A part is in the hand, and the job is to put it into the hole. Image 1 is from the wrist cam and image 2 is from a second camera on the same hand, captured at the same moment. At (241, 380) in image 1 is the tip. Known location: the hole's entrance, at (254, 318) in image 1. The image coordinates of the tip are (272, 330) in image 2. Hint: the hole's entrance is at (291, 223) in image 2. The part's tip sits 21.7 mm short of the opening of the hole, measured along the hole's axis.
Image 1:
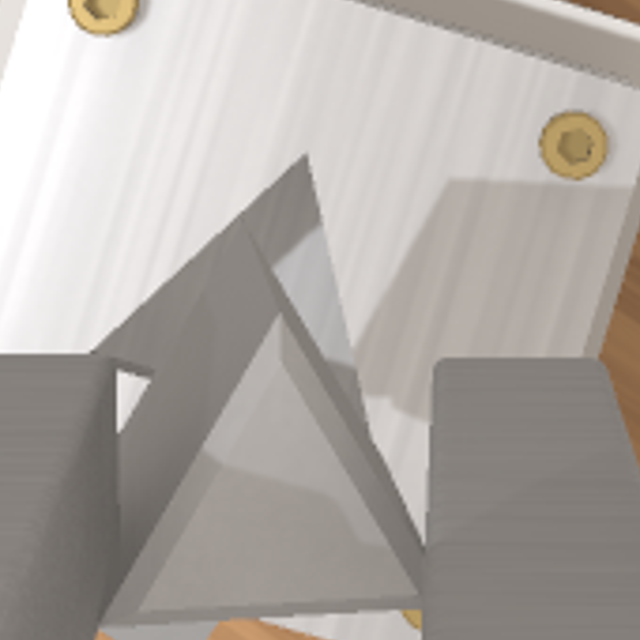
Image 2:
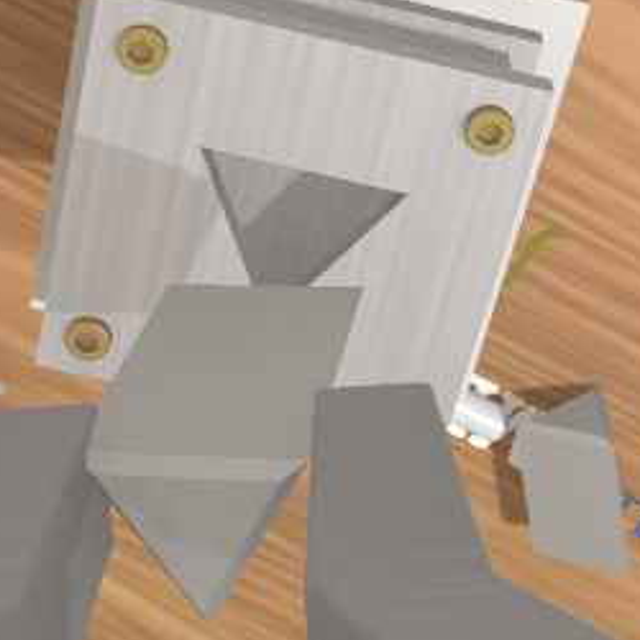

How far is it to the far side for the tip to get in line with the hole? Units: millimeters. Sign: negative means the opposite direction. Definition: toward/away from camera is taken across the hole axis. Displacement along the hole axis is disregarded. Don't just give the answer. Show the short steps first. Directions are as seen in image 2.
Tip at (272, 330), hole at (291, 223)
Gap along the axis ≈ 21.7 mm
Pushed straight in, it lands at (291, 224)
Its miss has a component of 0.4 px to the far side
Scale that way ≈ 8.15 px/mm
Offset = 0.4 / 8.15 = 0.0 mm
=> 0.0

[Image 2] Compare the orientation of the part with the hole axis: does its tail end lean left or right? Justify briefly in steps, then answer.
Tip at (272, 330)
20 mm back along its center line: (221, 451)
If it were straight, that would be at (250, 459)
The difference has a component of 29.1 px left
At about 12.2 px/mm, that's 29.1 / 12.2 = 2.4 mm
Its tail end leans asin(2.4 / 20) = 7° that way, so its tip points right
=> Left

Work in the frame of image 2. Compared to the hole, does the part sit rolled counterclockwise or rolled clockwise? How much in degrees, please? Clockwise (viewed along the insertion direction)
Counterclockwise, 17 degrees
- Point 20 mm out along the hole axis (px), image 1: (242, 375)
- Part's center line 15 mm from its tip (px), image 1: (258, 444)
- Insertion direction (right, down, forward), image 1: [-0.08, -0.02, 1.00]
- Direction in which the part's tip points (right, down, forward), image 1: [-0.19, -0.06, 0.98]
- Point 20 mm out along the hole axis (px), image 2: (274, 320)
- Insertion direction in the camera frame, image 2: [0.03, -0.40, 0.92]
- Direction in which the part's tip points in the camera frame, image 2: [0.15, -0.37, 0.92]
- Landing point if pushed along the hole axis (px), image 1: (254, 318)

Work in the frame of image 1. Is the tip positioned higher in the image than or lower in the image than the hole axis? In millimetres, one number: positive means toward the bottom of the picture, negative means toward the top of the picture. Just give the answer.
-0.1
